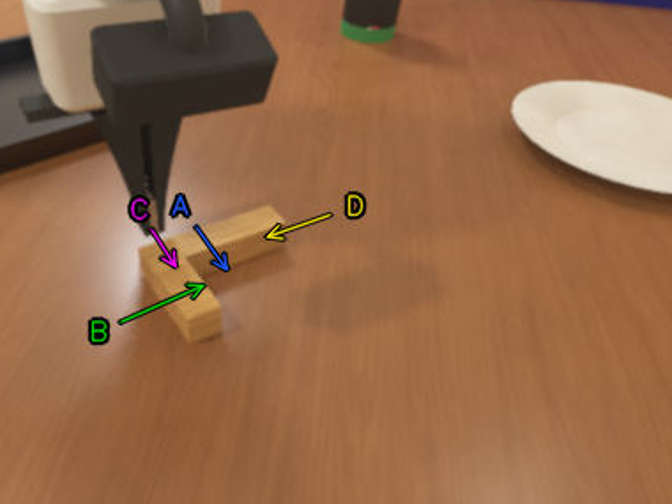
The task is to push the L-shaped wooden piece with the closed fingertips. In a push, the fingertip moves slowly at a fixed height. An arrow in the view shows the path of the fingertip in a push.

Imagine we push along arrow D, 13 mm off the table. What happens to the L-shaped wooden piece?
It slides along with almost no turn.
